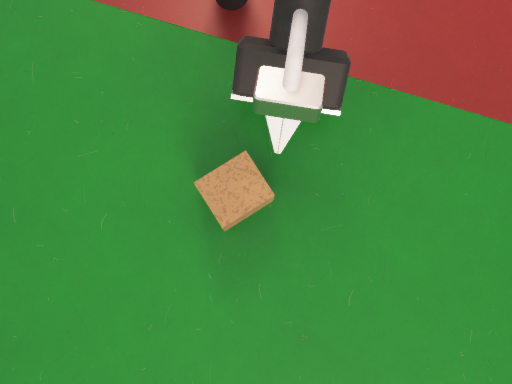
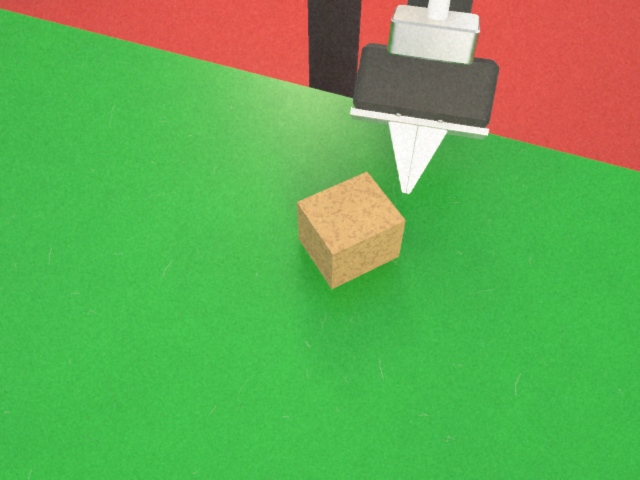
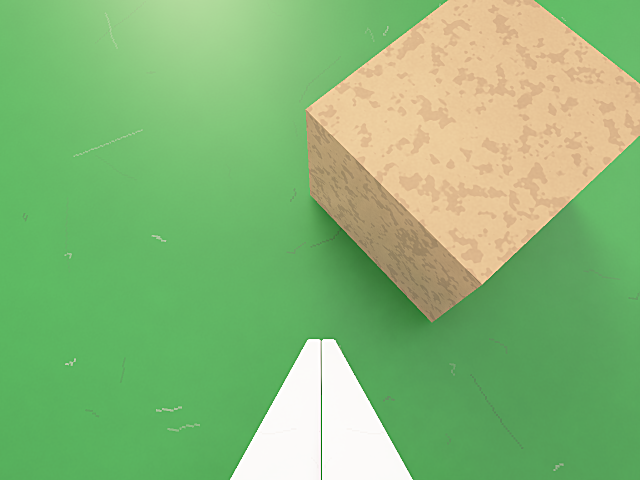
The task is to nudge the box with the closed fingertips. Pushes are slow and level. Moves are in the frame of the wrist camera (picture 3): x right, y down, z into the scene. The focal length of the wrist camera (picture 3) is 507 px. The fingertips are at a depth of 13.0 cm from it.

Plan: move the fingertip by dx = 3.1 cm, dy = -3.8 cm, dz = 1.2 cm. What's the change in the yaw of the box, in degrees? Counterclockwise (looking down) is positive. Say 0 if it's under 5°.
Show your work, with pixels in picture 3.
The push goes from (321, 350) to (429, 206).
In picture 3, it goes mostly up.
The center of mass is at (459, 158). Projected to the push's height, it's at (454, 167).
The push's line passes through the center of mass.
Pushing up, through the center of mass, slides it with almost no turn.
Answer: 0
